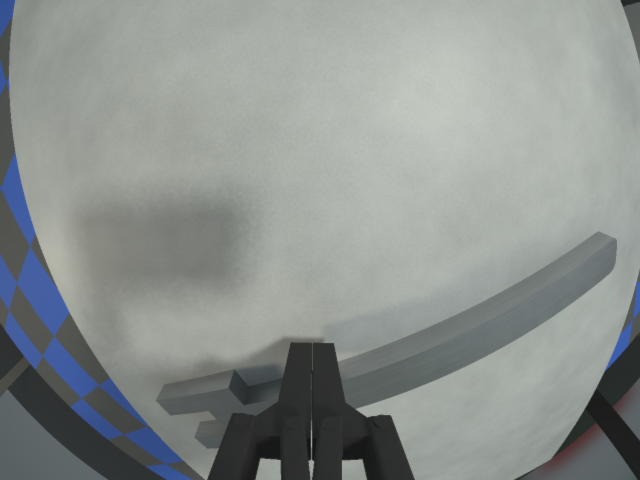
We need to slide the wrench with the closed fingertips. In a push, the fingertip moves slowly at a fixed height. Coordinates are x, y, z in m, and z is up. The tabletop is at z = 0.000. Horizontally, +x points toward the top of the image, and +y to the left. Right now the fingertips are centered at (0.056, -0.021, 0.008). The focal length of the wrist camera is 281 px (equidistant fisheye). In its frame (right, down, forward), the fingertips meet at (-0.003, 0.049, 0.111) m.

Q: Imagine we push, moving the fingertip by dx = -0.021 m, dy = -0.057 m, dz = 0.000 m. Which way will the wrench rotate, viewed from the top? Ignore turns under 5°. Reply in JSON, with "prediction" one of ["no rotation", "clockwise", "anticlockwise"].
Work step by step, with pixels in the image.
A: The push goes from (312, 356) to (429, 380).
In the image, it goes mostly right.
The center of mass is at (390, 371).
The push's line passes through the center of mass.
Pushing right, through the center of mass, slides it with almost no turn.
Answer: {"prediction": "no rotation"}
